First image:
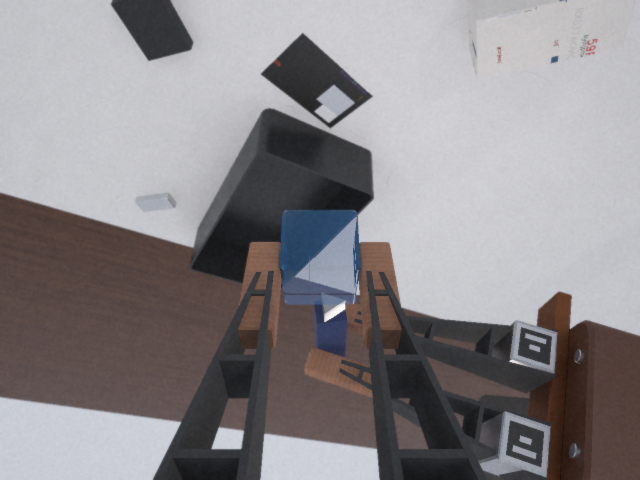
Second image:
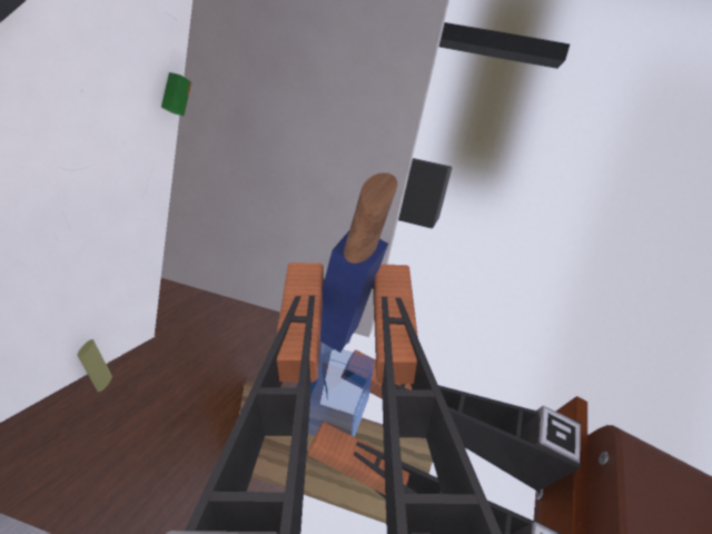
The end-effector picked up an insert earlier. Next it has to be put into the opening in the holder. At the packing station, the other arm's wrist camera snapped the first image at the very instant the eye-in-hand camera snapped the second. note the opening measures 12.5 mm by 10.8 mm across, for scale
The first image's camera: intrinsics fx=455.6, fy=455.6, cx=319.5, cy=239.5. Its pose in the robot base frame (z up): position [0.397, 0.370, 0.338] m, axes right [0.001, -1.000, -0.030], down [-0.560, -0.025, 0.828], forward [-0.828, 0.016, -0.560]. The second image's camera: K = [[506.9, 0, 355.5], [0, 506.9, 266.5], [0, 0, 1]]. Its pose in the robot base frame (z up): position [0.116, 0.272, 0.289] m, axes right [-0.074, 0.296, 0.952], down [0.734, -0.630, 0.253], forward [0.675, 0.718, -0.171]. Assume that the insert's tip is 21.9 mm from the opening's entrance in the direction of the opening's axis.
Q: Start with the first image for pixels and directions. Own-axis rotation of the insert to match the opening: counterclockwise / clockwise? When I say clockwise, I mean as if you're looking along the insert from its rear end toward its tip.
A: counterclockwise
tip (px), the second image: (330, 342)
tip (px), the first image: (330, 301)

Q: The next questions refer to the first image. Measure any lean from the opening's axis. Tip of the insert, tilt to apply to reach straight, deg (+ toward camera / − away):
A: 10°

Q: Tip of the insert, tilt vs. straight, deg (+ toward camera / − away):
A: -10°
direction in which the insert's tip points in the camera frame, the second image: [-0.21, 0.68, 0.70]

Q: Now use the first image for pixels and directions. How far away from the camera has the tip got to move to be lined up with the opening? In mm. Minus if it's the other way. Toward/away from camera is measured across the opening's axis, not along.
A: -1

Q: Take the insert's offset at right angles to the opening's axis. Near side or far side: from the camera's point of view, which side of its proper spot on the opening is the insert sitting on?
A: Far side
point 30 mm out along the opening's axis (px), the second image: (338, 316)
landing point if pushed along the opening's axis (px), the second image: (329, 383)

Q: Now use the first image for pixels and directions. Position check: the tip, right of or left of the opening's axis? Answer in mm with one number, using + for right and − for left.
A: 4

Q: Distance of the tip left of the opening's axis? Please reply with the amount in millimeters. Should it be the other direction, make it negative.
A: -4
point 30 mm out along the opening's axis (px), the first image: (320, 312)
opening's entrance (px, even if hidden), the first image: (320, 275)
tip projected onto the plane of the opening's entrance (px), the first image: (331, 274)
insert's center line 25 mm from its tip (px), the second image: (347, 290)
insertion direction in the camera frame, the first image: [0.00, -0.54, -0.84]
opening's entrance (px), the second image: (335, 375)

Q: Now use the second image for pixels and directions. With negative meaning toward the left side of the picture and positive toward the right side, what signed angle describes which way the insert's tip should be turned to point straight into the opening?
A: +9°

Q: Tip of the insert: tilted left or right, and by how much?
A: Left by 9°
